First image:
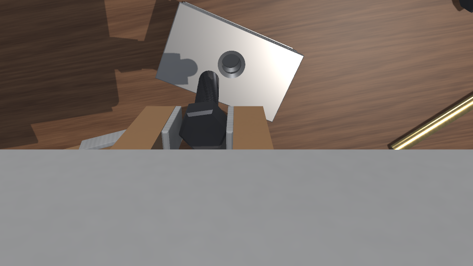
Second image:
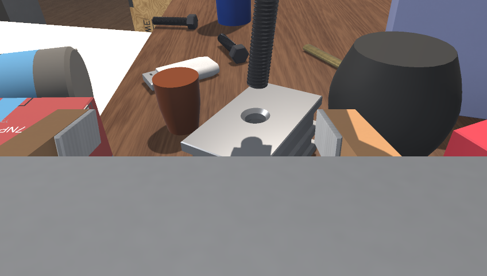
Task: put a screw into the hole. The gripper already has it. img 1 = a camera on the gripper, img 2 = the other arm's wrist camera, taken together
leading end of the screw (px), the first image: (209, 79)
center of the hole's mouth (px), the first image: (231, 64)
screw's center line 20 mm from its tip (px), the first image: (207, 99)
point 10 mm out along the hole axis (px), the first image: (232, 69)
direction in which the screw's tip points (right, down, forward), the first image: [-0.04, -0.48, 0.87]
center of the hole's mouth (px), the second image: (255, 115)
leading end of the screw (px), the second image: (257, 83)
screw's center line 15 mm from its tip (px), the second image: (261, 44)
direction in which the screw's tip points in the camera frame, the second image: [-0.07, 0.79, 0.61]
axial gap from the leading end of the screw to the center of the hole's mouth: 19.7 mm
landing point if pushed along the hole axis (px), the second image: (257, 128)
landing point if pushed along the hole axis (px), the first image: (210, 69)

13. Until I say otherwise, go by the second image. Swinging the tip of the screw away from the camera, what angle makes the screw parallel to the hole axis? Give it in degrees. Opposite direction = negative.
-1

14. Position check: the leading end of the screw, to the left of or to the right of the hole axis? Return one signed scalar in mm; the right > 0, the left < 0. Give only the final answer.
+0.9

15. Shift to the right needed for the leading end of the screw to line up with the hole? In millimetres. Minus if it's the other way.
-0.9

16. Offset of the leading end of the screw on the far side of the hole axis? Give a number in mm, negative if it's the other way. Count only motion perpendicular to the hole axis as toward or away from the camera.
-9.9

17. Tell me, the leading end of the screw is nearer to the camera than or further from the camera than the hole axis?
nearer

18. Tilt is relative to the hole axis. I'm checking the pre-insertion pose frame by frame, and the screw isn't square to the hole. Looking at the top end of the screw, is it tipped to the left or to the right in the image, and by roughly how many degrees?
To the right, about 6°

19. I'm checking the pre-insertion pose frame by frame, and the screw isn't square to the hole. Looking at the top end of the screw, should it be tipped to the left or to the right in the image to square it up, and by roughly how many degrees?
To the left, about 6°
